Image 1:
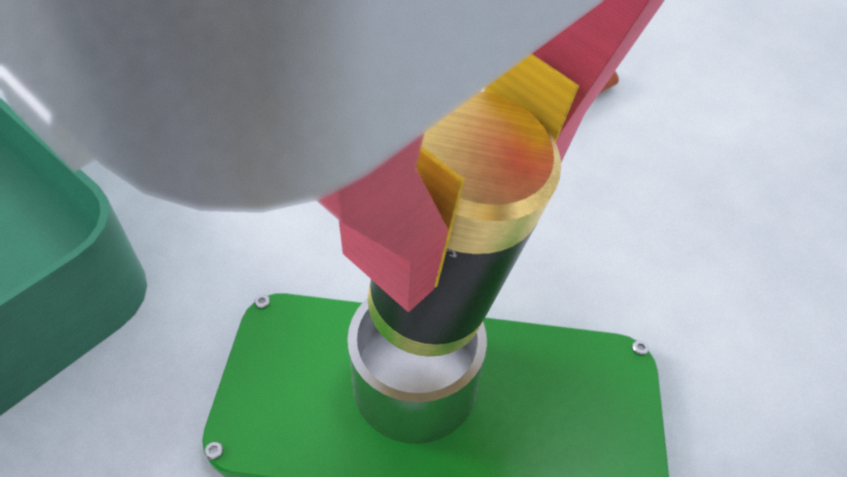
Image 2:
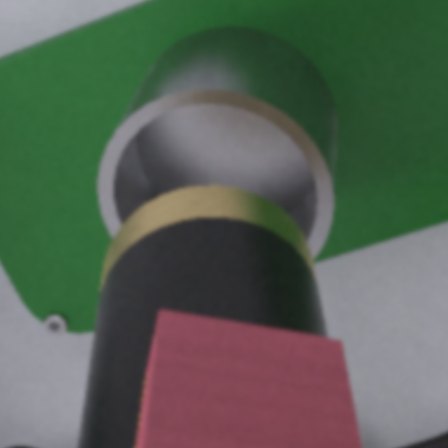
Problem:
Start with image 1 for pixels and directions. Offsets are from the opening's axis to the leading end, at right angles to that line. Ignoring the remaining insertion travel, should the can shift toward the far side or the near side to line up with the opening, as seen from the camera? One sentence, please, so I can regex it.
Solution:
It should shift toward the far side.
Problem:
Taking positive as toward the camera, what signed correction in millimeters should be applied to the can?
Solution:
-1.2 mm
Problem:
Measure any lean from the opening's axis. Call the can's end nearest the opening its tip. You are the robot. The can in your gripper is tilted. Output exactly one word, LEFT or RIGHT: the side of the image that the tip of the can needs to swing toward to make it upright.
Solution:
RIGHT
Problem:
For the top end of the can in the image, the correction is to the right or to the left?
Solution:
left
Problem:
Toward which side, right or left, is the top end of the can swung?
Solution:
right
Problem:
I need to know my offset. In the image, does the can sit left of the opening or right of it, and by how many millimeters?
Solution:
Right of it, 1.5 mm
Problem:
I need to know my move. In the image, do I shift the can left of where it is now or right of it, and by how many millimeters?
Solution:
Left of it, 1.5 mm
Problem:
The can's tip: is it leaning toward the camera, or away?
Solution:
away
